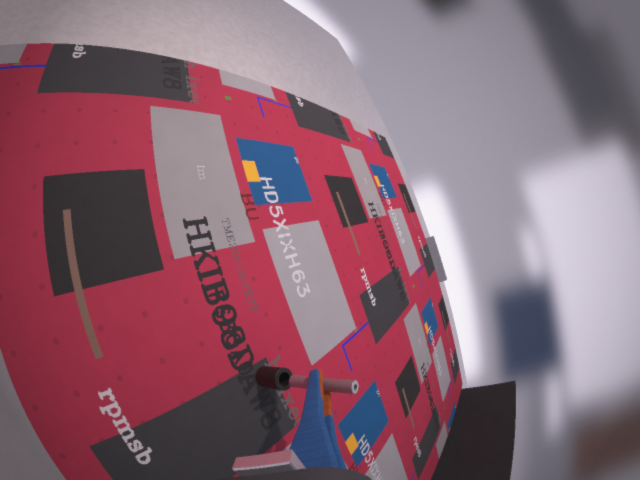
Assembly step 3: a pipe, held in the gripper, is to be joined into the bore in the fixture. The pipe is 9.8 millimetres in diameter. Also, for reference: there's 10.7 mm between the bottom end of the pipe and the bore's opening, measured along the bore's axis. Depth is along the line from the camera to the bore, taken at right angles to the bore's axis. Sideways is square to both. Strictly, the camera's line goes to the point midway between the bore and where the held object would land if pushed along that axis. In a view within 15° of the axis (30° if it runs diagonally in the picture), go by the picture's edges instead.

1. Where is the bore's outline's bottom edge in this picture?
(283, 386)
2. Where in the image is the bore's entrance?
(284, 379)
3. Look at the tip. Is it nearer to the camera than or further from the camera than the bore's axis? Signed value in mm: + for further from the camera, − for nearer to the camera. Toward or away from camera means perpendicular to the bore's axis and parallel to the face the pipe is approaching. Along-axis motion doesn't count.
0
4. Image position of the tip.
(293, 380)
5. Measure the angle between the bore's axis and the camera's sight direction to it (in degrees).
41
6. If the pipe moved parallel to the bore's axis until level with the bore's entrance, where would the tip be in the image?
(284, 379)
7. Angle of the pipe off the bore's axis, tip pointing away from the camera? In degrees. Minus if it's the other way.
-8
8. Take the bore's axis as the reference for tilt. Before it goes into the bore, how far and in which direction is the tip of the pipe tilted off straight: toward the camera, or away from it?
8° toward the camera
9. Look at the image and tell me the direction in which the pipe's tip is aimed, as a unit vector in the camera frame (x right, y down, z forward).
[-0.83, 0.21, 0.52]
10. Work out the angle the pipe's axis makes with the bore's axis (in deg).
8
